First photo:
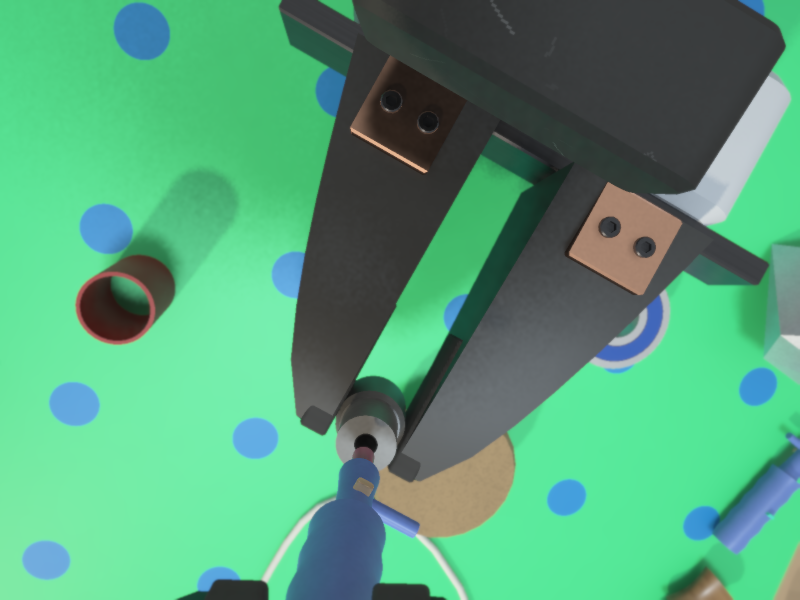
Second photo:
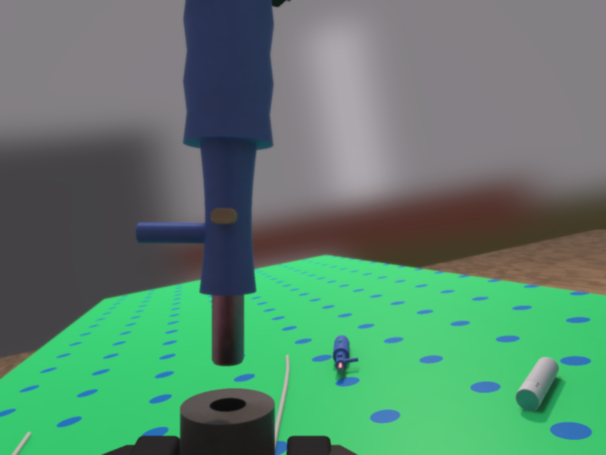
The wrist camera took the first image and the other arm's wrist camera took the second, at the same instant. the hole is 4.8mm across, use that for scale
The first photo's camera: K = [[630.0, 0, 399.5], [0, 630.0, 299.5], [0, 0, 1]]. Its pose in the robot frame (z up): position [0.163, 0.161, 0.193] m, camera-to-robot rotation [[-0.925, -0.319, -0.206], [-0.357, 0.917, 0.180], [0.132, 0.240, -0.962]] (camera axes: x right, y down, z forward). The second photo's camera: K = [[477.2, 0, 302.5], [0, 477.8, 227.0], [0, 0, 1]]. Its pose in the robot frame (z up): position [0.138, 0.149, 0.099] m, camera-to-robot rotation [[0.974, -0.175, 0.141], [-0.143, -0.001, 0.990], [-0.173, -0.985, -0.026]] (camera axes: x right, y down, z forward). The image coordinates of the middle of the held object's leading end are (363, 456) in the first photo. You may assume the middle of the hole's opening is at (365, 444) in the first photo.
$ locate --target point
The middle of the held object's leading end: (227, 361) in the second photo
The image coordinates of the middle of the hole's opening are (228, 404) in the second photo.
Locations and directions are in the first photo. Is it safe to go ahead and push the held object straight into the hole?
Yes. It's lined up and straight, so slide it straight in.
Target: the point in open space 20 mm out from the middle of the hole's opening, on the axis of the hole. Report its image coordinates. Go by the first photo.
(356, 491)
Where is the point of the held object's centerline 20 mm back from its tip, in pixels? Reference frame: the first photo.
(352, 506)
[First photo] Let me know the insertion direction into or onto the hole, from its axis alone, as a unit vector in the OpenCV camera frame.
[0.03, -0.17, 0.99]
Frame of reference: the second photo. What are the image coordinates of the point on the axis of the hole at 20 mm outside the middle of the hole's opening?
(227, 253)
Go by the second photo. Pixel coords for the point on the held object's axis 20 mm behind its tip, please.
(228, 210)
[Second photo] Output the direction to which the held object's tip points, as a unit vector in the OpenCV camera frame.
[-0.01, 1.00, 0.01]
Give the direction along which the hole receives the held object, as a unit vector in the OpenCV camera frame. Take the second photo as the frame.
[0.00, 1.00, 0.01]
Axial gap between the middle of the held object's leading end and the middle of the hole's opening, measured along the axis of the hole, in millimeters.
6 mm
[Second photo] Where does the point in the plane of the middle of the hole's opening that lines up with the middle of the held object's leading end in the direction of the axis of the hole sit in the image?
(228, 404)
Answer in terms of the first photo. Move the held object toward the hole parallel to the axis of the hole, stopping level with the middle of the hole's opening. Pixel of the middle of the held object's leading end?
(366, 444)
